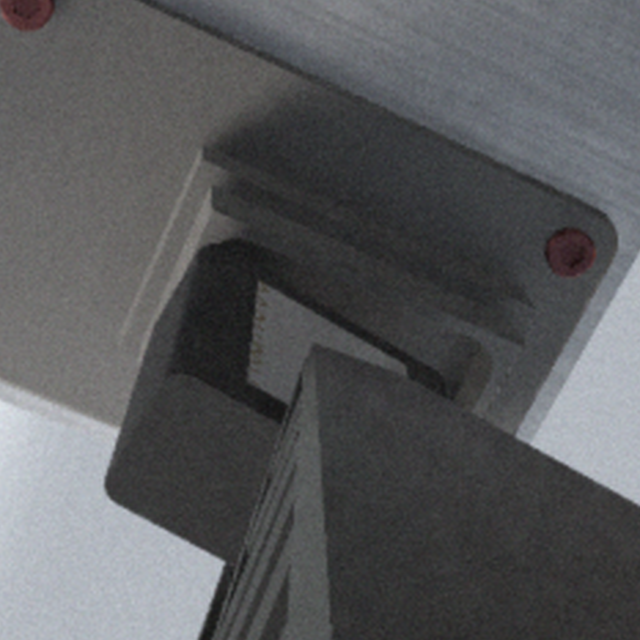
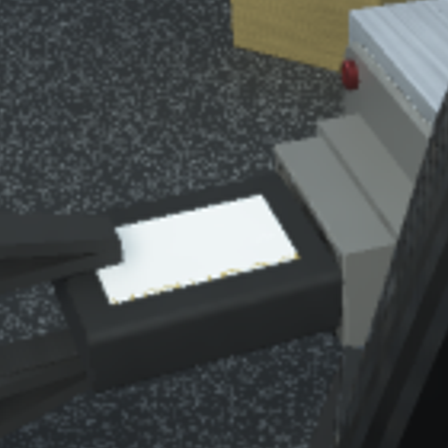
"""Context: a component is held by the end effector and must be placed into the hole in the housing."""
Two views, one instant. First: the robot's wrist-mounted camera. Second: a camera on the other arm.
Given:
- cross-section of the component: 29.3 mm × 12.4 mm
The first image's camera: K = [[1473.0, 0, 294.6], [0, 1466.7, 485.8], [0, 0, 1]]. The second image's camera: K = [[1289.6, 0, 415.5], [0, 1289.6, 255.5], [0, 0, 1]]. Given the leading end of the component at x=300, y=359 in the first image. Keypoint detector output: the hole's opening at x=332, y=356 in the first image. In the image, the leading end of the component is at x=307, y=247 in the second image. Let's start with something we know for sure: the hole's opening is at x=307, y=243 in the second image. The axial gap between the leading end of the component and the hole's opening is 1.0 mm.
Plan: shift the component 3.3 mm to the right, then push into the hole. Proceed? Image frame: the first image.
No. Swing the component's rear end 3° to the right, pivoting on its leading end. Turn it 6° anticlockwise, as seen from its rear end. Then make that move, and push it straight in.
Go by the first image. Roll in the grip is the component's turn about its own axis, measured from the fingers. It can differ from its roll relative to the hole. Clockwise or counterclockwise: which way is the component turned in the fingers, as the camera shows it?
clockwise
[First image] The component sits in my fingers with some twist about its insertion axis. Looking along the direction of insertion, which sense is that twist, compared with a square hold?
Clockwise
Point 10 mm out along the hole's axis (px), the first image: x=339, y=390
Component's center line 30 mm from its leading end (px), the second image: x=130, y=291
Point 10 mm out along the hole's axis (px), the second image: x=250, y=255
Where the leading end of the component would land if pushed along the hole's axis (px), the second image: x=313, y=246
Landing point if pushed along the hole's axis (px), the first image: x=299, y=356
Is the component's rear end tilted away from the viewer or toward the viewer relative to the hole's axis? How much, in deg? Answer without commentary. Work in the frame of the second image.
Toward, 3°
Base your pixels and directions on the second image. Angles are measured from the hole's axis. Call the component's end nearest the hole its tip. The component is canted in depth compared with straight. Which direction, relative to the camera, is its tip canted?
Away from the camera
